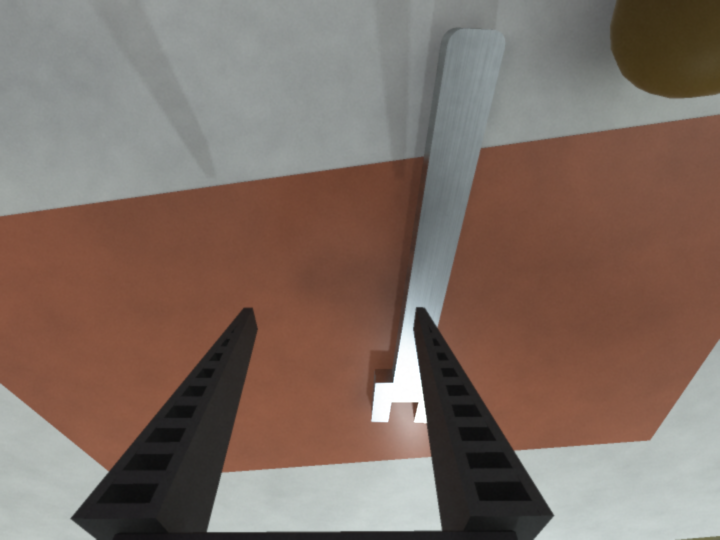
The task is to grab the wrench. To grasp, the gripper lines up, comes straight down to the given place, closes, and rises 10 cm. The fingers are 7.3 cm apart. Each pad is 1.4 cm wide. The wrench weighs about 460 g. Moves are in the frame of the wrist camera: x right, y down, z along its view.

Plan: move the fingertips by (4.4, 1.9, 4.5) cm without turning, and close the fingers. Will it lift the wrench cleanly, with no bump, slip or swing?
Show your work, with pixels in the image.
Open fingertips: (352, 339) and (476, 339)
Their height above the table: 0.7 cm
Way in: clear.
The fingers overlap it by 0.4 cm from their tips.
Width at the pads: 1.9 cm
Once gripped, the pads press on it head-on.
Weight: about 460 g
Center of mass: (420, 307), 2.3 cm horizontally from the middle of where it's gripped
The pads can hold that.
Answer: Yes.

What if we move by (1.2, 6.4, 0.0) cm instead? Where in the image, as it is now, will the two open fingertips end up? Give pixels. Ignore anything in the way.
(280, 457) and (439, 456)

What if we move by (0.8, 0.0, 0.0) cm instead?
(273, 318) and (432, 318)

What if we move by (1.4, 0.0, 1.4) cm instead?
(292, 314) and (438, 314)

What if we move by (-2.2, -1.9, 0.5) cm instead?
(212, 277) and (367, 277)
